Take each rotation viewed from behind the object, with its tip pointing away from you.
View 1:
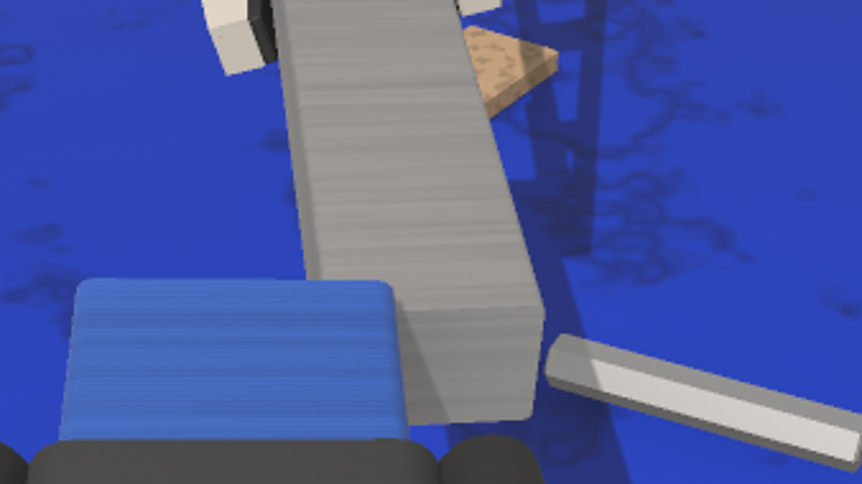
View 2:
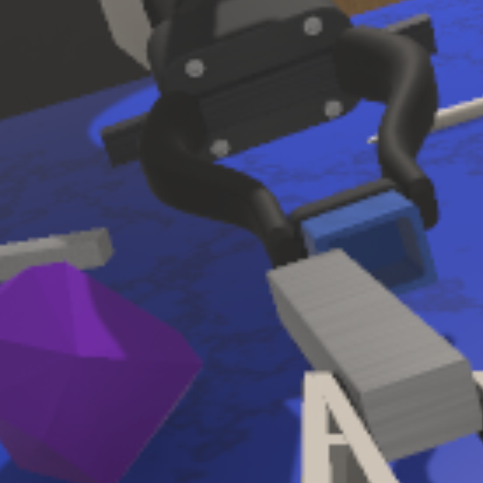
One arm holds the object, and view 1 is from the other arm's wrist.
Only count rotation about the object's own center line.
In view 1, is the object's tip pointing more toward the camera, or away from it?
toward
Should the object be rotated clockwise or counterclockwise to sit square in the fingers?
clockwise
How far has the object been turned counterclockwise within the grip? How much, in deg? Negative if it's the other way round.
17
